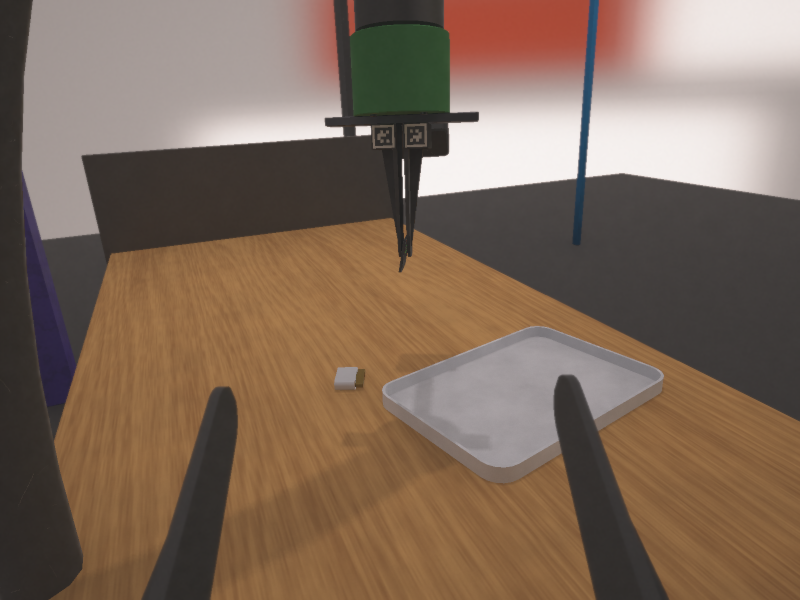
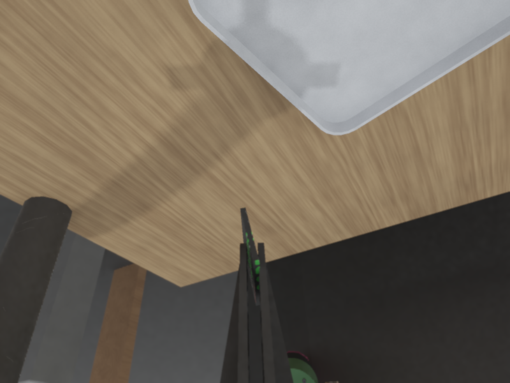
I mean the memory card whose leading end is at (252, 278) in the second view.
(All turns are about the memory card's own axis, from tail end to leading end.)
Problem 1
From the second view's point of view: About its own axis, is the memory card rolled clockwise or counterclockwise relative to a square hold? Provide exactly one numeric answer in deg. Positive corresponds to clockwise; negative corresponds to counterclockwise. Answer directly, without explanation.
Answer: -10
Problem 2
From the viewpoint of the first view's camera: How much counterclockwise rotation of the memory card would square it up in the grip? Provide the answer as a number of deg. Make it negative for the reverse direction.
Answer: 10
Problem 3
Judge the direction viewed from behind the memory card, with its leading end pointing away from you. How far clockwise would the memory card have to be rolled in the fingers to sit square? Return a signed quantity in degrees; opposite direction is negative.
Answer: 10
